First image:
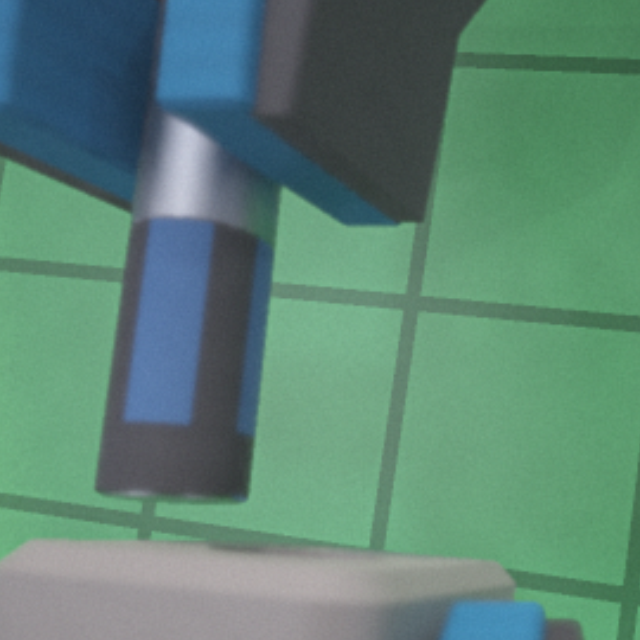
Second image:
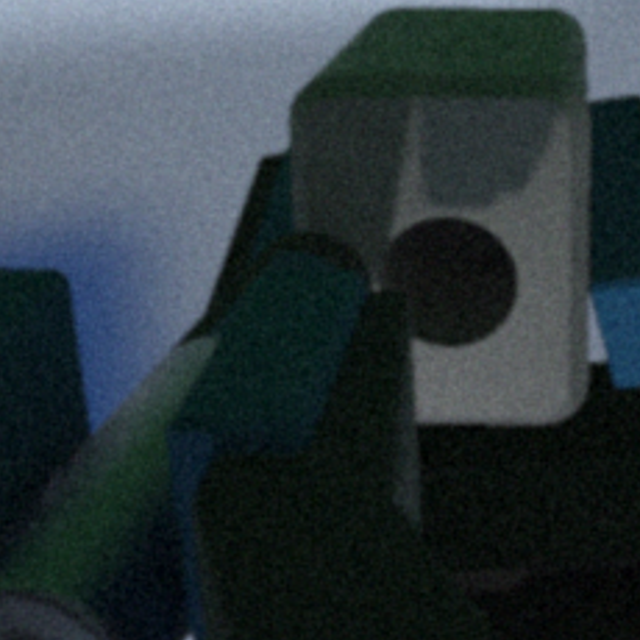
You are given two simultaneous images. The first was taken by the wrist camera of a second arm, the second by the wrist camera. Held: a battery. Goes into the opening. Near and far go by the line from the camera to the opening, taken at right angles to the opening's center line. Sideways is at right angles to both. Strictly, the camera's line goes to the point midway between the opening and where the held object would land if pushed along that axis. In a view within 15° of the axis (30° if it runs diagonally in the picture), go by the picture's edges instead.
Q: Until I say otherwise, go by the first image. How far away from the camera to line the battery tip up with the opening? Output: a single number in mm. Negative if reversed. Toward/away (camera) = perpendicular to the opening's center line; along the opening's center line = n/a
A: -6.4
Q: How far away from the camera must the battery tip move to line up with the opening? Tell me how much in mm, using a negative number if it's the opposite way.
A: -6.4
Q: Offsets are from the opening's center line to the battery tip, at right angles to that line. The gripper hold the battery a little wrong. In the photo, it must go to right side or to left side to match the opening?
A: Right side
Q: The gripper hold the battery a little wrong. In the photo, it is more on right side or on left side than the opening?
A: Left side
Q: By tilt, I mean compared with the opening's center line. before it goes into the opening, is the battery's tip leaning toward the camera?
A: yes
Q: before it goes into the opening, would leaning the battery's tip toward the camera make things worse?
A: yes
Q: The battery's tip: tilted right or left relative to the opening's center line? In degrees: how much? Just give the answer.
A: right, 1 degree
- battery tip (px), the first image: [173, 500]
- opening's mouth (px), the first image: [298, 553]
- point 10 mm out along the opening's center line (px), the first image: [315, 413]
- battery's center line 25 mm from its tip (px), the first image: [211, 184]
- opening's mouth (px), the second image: [447, 282]
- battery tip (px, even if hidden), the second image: [312, 288]
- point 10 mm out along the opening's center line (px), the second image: [432, 338]
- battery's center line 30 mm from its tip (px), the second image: [157, 501]
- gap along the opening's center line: 3.0 mm
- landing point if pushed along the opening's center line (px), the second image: [321, 273]
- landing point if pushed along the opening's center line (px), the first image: [167, 541]
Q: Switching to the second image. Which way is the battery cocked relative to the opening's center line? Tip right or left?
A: right
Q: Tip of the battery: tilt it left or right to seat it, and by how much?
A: Left by 3°
